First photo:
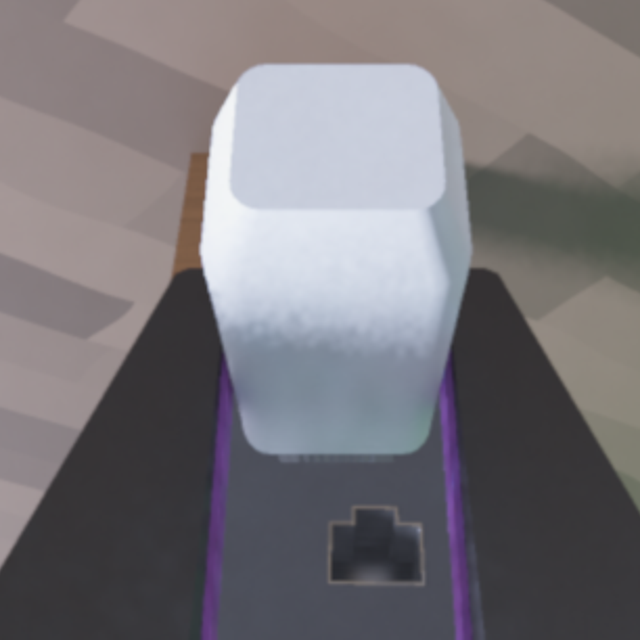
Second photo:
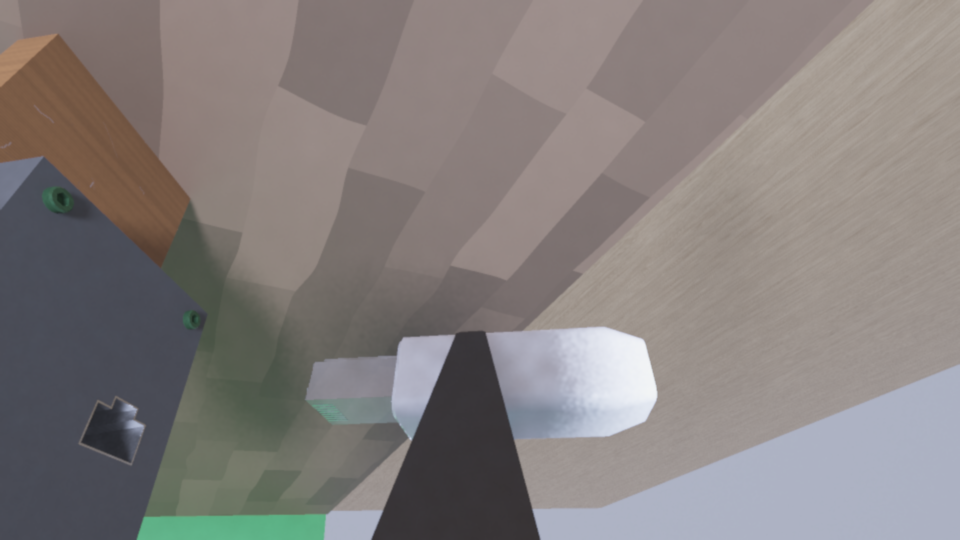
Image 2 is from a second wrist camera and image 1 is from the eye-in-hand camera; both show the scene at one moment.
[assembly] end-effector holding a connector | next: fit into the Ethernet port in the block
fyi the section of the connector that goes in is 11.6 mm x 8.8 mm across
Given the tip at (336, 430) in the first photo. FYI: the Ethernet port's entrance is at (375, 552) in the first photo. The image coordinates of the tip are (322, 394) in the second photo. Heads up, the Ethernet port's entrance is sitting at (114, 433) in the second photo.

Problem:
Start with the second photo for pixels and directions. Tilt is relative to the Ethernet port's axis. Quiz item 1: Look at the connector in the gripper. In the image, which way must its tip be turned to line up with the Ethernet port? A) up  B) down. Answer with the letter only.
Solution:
B

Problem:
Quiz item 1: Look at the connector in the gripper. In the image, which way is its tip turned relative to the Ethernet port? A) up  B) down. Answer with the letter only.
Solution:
A

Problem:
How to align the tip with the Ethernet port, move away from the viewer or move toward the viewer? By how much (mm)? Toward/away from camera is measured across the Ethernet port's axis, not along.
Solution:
Away, 5.9 mm

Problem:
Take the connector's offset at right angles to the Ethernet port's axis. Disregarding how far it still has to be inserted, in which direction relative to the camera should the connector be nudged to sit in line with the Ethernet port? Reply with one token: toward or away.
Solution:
away

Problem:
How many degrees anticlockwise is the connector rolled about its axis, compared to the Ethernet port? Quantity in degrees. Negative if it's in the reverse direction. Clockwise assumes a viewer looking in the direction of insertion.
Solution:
0.8

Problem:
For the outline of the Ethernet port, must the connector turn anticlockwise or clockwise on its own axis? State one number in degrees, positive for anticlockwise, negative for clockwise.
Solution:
-0.8

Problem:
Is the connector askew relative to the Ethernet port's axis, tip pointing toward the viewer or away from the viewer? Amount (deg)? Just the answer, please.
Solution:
Away, 3.6°

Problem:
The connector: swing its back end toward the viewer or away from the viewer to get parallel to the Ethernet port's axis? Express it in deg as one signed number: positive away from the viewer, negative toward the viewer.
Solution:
3.6
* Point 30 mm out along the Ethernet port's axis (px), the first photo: (386, 461)
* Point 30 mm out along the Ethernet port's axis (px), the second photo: (273, 408)
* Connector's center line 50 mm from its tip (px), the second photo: (613, 381)
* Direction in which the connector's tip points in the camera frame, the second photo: [-0.99, 0.07, 0.08]
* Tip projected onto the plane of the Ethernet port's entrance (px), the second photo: (86, 432)
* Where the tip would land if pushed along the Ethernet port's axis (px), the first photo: (333, 565)
